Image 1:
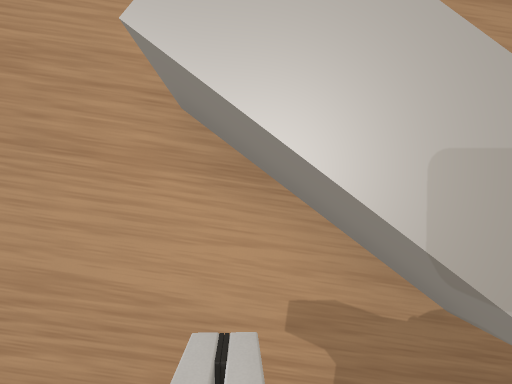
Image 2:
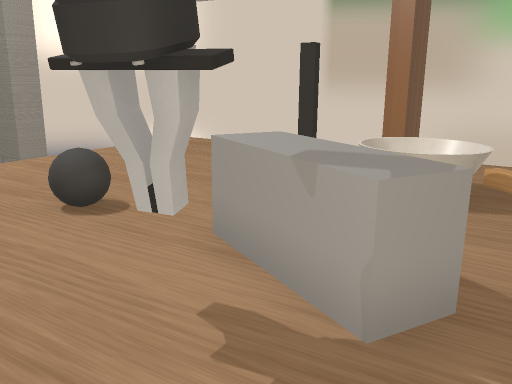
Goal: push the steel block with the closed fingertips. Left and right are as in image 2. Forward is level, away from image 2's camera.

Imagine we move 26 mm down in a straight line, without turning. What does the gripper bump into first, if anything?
Nothing
